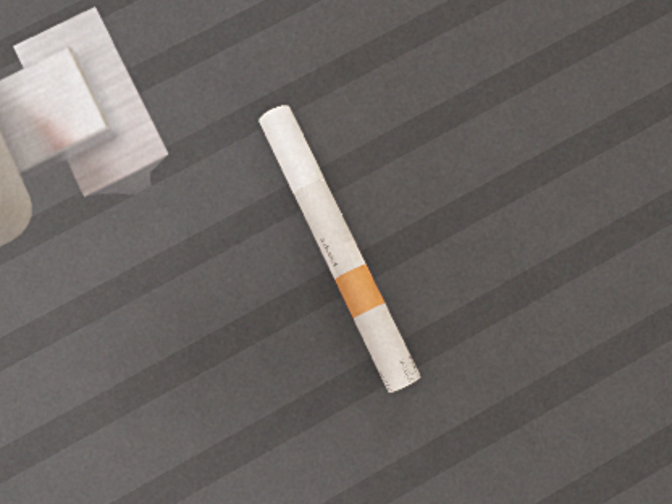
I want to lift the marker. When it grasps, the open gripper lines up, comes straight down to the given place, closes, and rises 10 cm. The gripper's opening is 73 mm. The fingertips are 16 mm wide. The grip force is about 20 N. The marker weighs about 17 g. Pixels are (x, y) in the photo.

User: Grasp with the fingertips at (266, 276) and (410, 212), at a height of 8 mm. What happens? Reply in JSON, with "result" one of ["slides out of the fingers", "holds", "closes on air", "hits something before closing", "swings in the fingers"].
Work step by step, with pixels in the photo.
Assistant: Way in: clear.
The fingers overlap it by 8 mm from their tips.
Width at the pads: 15 mm
Once gripped, the pads press on it head-on.
Weight: about 17 g
Center of mass: (336, 244), 1 mm horizontally from the middle of where it's gripped
The pads can hold that.
Answer: {"result": "holds"}
